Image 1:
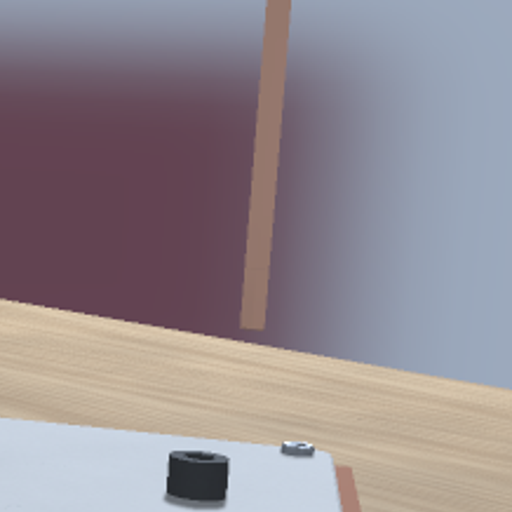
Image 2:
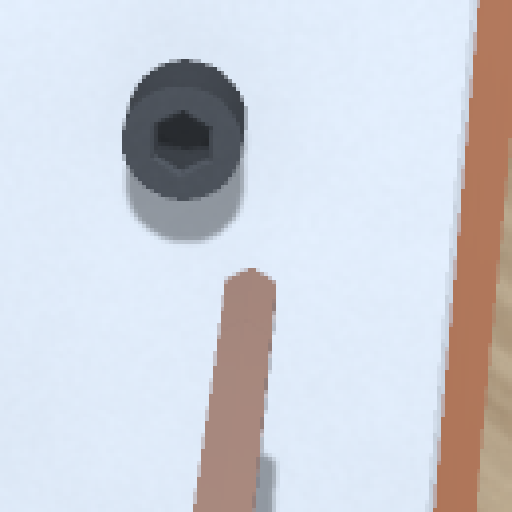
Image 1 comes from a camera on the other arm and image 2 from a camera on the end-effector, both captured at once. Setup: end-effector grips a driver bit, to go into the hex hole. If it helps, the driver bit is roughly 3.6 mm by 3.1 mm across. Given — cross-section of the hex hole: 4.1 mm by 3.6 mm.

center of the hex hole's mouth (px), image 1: x=199, y=456
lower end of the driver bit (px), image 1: x=252, y=329
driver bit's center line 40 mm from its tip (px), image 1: x=276, y=28
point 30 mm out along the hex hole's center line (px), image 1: x=216, y=240
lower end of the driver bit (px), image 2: x=250, y=292
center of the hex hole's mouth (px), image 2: x=181, y=143
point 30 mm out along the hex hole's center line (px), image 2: x=145, y=327
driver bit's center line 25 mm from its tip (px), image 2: x=228, y=477
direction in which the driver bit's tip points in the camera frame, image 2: [-0.01, -0.47, 0.88]
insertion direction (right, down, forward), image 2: [-0.01, -0.47, 0.88]
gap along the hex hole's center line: 18.5 mm
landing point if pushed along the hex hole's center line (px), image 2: x=264, y=182
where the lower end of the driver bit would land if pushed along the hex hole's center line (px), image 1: x=241, y=464
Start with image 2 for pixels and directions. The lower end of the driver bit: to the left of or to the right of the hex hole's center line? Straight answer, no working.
right
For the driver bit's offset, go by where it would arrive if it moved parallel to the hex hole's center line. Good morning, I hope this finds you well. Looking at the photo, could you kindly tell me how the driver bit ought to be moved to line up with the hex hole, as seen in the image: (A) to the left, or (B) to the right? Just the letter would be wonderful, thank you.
A
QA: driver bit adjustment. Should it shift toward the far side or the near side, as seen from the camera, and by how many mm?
Near side, 1.8 mm
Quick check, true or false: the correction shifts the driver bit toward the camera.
True
